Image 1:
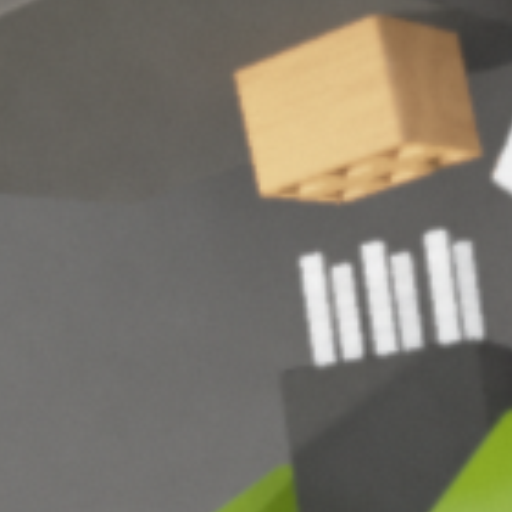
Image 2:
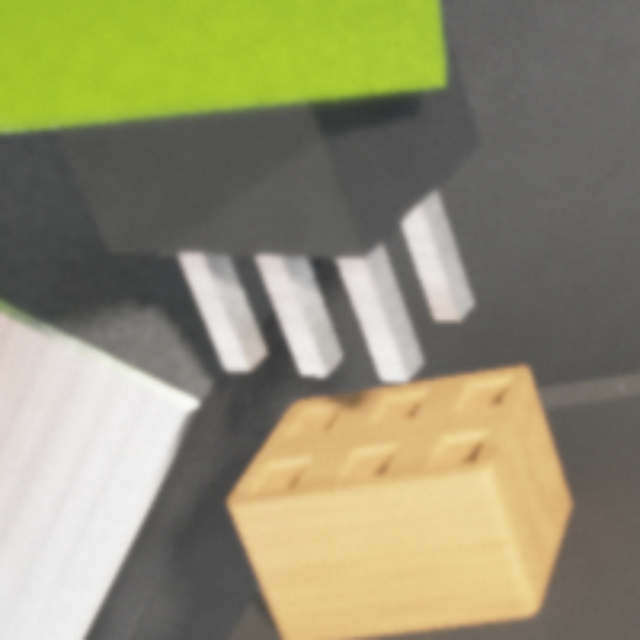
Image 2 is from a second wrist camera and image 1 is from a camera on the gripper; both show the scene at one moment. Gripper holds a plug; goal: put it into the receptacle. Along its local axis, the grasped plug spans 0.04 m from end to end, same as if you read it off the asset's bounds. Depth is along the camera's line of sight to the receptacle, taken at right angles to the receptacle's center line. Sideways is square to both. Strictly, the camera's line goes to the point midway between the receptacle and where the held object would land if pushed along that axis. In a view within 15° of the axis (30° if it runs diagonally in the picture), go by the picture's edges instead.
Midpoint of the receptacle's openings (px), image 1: (371, 173)
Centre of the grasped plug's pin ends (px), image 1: (390, 251)
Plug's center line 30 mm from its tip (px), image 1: (424, 496)
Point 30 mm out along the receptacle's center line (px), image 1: (422, 418)
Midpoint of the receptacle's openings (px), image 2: (383, 433)
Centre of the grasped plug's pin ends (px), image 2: (350, 336)
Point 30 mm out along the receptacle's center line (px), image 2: (270, 116)
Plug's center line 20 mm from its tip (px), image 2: (273, 127)
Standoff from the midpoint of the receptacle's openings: 9.4 mm
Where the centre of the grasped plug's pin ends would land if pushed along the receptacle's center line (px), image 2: (384, 430)
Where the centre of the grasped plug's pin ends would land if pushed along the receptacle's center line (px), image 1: (374, 173)
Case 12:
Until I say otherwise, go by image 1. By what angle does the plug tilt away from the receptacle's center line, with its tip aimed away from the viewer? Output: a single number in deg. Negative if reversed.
2
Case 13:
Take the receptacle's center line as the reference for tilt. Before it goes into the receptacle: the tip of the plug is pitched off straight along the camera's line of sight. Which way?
Away from the lens
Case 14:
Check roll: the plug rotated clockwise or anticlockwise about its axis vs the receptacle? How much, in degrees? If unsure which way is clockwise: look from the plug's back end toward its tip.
Clockwise, 16 degrees
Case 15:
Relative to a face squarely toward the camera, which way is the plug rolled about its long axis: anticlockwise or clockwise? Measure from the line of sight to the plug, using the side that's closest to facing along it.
Anticlockwise
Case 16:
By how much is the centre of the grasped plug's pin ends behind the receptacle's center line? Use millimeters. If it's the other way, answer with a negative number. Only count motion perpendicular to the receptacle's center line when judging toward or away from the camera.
0.3
